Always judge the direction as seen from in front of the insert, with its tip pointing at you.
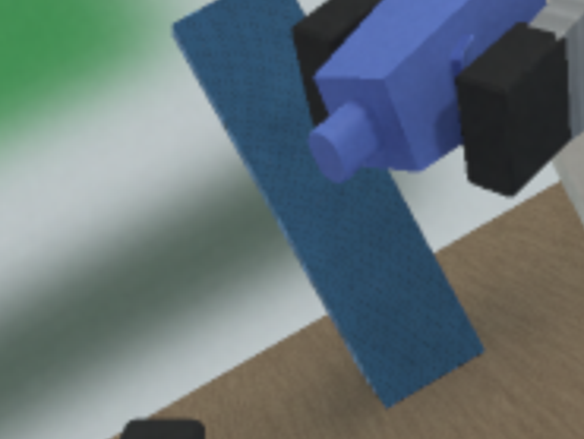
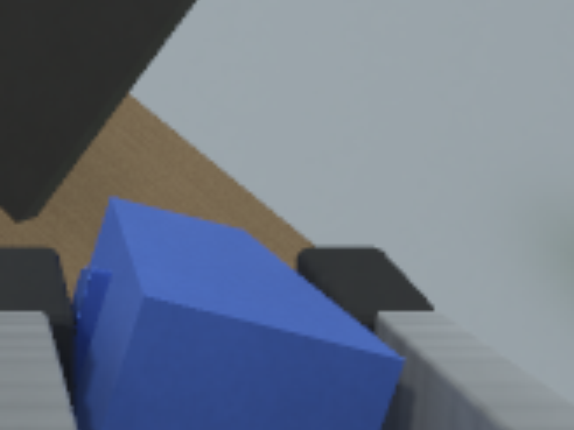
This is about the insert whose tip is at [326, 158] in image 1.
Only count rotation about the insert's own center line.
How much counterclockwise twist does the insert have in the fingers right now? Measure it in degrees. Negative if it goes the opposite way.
15
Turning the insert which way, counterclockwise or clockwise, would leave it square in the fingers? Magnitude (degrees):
Clockwise, 15°
